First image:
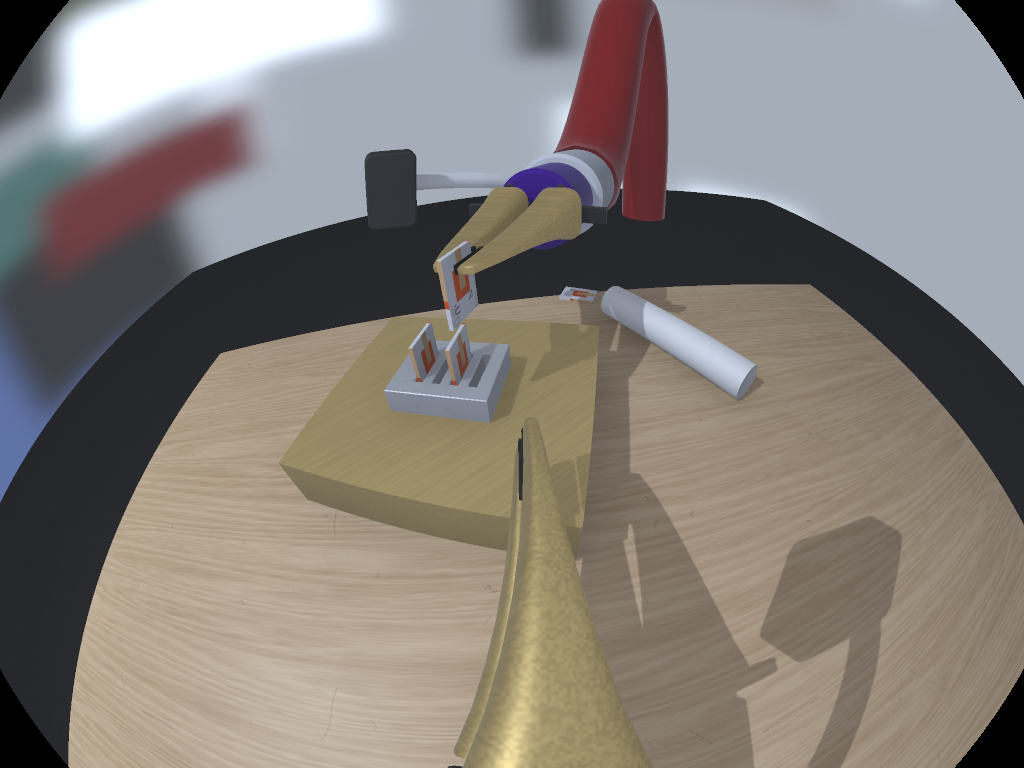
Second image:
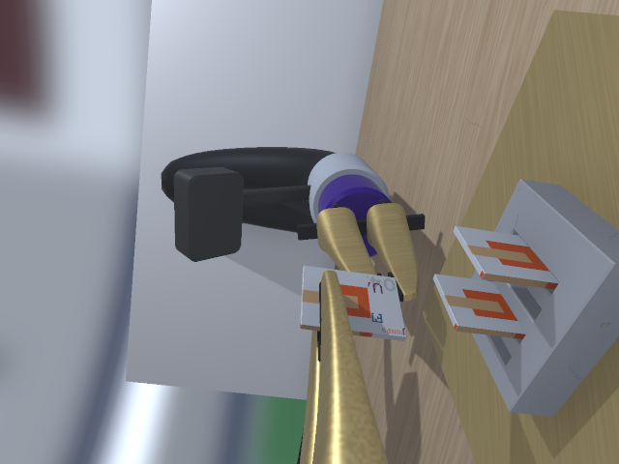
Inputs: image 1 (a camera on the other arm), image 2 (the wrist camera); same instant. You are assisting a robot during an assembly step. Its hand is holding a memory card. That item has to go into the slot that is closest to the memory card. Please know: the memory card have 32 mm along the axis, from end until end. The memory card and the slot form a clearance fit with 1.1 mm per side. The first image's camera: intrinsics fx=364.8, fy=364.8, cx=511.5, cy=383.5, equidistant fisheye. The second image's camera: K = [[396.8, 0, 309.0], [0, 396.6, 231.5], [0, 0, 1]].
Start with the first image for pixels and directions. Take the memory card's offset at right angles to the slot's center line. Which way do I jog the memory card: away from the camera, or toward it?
away

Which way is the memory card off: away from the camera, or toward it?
toward

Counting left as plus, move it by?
-3.1 mm

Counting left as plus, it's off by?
3.1 mm

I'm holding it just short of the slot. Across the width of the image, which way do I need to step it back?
To the right.

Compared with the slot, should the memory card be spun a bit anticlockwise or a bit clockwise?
anticlockwise

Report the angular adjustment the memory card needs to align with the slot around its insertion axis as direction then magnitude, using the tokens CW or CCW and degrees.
CCW 9

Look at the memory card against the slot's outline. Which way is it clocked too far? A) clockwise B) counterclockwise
A
